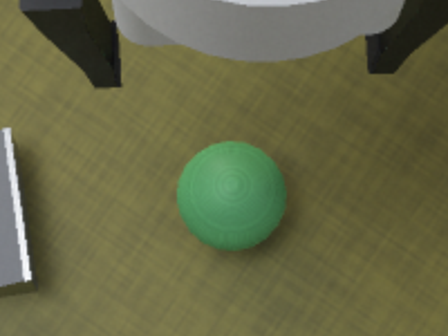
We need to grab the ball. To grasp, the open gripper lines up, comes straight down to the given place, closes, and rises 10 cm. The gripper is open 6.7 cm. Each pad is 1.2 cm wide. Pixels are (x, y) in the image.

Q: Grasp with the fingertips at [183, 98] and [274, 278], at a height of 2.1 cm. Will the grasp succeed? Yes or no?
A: Yes
